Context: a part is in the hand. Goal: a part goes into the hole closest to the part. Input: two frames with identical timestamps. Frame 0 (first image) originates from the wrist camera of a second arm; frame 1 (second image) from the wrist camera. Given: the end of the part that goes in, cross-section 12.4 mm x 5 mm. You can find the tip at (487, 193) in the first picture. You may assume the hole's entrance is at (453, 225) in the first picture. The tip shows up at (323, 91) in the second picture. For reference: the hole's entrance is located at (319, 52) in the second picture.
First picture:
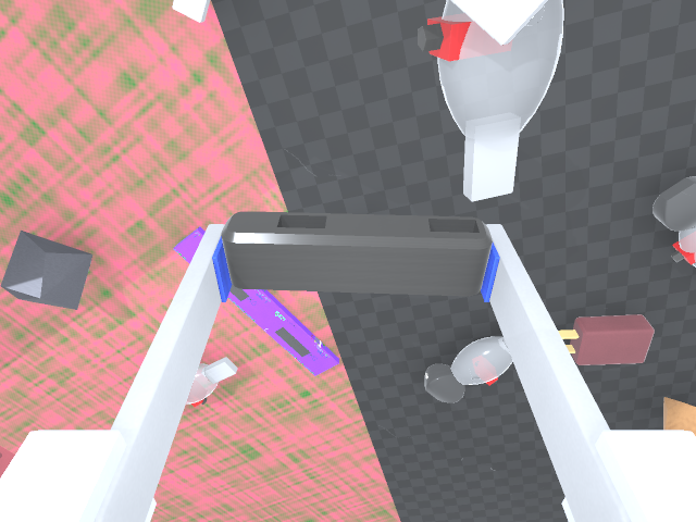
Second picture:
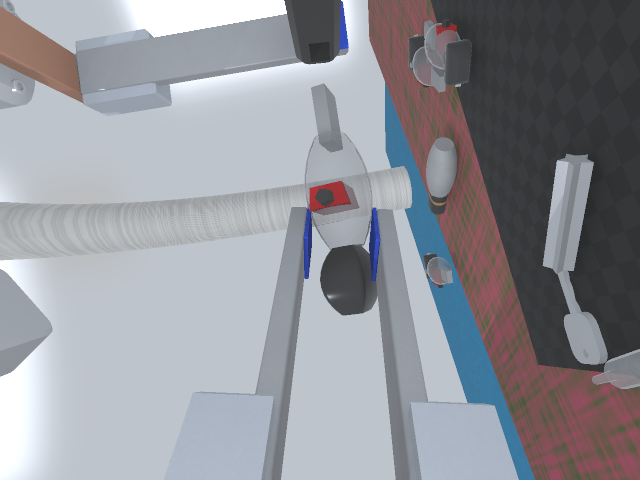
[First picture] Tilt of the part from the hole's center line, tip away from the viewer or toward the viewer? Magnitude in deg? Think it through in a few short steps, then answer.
Tip at (487, 193)
30 mm back along its center line: (496, 81)
If it were straight, that would be at (511, 83)
The difference has a component of 1.3 px away from the viewer
At about 1.25 px/mm, that's 1.3 / 1.25 = 1.0 mm
Its rear end leans asin(1.0 / 30) = 2° that way, so its tip points toward the viewer
So: 2° toward
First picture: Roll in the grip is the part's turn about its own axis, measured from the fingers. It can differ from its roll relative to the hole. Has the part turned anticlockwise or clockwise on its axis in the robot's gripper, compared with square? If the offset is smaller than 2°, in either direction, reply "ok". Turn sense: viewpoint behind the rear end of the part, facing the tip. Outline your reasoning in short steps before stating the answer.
Across its tip, its midline runs from (468, 198) to (506, 189)
Square in the fingers, that would run from (466, 195) to (509, 192)
So it's rolled about 18° anticlockwise
So: anticlockwise
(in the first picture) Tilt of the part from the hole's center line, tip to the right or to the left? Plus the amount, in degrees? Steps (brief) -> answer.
Tip at (487, 193)
30 mm back along its center line: (496, 81)
If it were straight, that would be at (511, 83)
The difference has a component of 15.7 px to the left
At about 4.35 px/mm, that's 15.7 / 4.35 = 3.6 mm
Its rear end leans asin(3.6 / 30) = 7° that way, so its tip points to the right
So: 7° right
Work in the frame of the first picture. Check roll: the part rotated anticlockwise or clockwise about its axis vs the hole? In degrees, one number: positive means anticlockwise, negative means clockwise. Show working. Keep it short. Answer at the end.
Across its tip, its midline runs from (468, 198) to (506, 189)
Matched to the hole, that would run from (466, 195) to (509, 192)
So it's rolled about 17° anticlockwise
So: 17
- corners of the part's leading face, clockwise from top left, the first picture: (464, 194), (502, 186), (511, 193), (472, 201)
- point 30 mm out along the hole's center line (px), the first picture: (470, 126)
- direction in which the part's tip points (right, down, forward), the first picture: [0.11, 0.82, 0.56]
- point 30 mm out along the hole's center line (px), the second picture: (327, 139)
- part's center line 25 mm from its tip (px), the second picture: (333, 157)
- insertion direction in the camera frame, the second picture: [-0.09, -1.00, 0.00]
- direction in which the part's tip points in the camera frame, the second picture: [-0.15, -0.98, 0.11]
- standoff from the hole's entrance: 10.8 mm
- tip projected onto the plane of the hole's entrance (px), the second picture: (320, 62)
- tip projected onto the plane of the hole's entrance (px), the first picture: (480, 226)
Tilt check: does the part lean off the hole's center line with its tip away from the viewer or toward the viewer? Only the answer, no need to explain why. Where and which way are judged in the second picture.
away
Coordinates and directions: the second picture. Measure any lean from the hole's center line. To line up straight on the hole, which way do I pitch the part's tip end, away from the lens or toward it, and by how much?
Toward the lens, 6°
